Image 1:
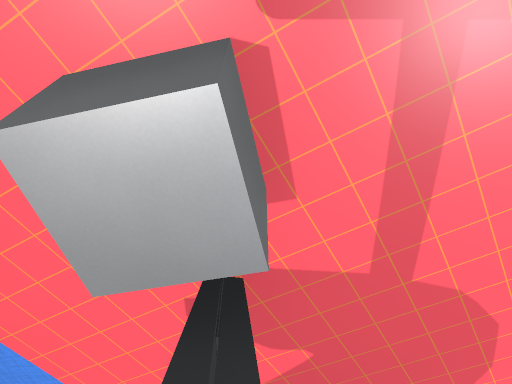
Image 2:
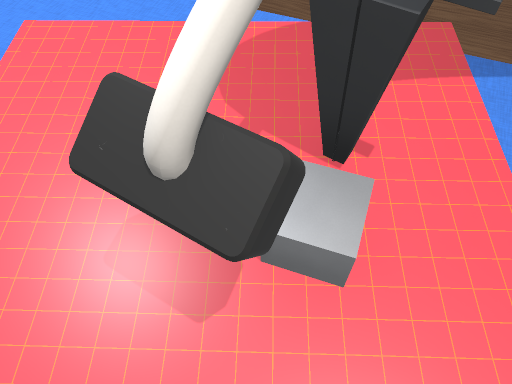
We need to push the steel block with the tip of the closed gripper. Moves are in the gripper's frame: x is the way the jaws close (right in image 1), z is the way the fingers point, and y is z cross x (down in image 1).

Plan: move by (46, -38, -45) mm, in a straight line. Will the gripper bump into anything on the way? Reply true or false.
false

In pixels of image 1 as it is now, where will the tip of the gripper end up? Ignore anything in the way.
(402, 323)

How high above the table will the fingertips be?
50 mm
